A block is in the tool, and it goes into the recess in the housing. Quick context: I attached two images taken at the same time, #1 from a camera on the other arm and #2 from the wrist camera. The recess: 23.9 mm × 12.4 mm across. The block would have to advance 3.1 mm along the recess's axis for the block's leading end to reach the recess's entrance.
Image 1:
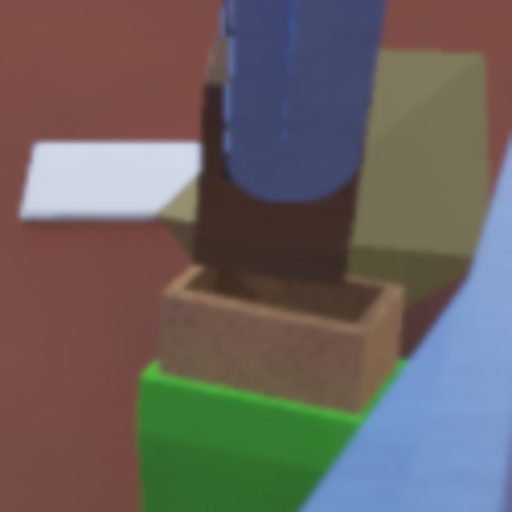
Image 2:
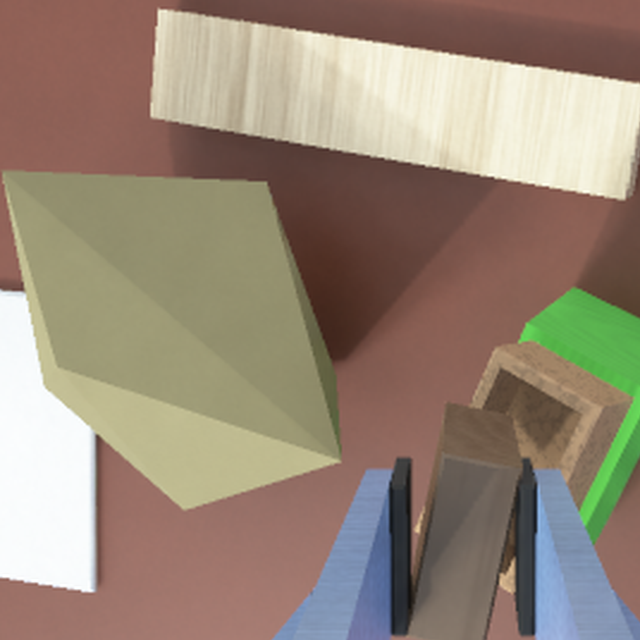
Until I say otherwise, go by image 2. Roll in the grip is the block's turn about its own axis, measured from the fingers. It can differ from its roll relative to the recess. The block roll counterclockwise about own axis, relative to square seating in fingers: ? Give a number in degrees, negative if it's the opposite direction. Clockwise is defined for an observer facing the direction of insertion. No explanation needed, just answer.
-12
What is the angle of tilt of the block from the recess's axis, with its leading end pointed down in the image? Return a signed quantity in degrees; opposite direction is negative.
-11
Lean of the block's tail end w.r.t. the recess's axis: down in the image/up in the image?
Down
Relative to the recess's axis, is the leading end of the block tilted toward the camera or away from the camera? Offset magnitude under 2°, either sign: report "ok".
Away
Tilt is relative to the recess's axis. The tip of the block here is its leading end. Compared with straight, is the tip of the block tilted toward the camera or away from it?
The tip is tilted 24° away from the camera.
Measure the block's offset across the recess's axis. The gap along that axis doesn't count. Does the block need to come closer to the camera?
Yes.
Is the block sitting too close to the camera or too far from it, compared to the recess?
Too far
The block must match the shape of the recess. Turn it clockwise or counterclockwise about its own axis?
Clockwise
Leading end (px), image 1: (273, 253)
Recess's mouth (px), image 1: (285, 288)
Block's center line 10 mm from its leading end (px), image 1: (278, 204)
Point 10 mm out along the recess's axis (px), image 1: (290, 218)
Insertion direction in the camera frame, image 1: [-0.11, 0.94, 0.33]
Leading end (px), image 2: (463, 484)
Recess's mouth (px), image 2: (503, 472)
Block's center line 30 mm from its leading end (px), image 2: (463, 542)
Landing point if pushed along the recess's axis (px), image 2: (474, 480)
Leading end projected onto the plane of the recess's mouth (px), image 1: (271, 275)
